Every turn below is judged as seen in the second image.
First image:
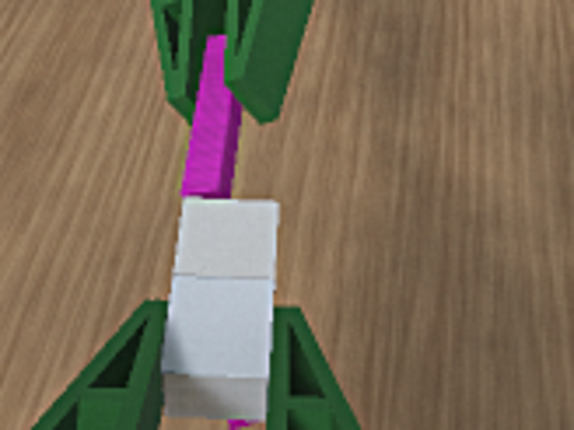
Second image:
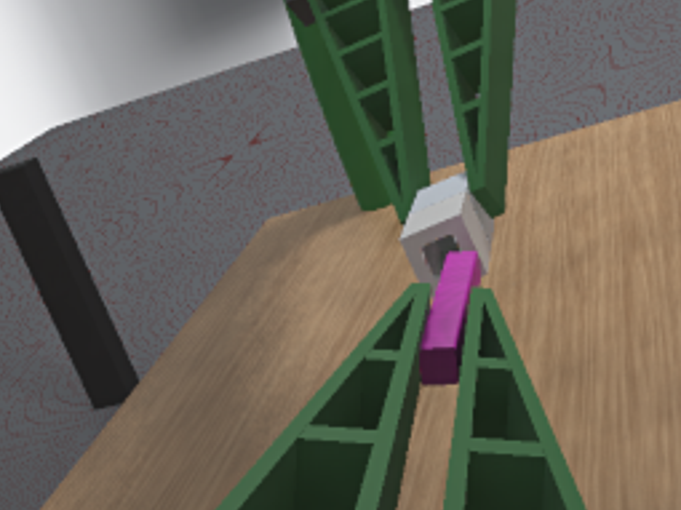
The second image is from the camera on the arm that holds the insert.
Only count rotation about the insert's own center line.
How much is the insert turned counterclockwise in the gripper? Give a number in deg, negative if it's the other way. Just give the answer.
11
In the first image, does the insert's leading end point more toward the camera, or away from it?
toward
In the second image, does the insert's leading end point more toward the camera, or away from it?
away
